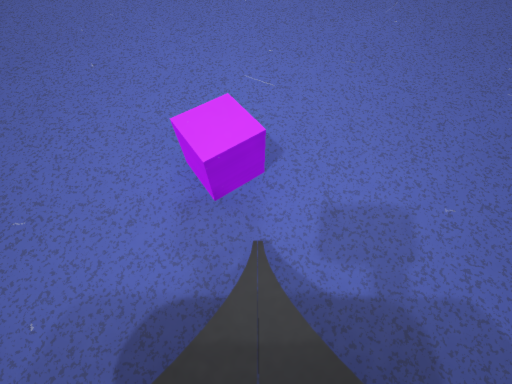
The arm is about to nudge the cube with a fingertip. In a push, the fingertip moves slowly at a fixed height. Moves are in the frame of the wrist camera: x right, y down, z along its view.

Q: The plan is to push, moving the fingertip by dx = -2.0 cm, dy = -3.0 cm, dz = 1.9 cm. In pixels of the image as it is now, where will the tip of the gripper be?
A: (220, 180)

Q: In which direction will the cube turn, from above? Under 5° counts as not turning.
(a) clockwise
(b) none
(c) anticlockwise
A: a
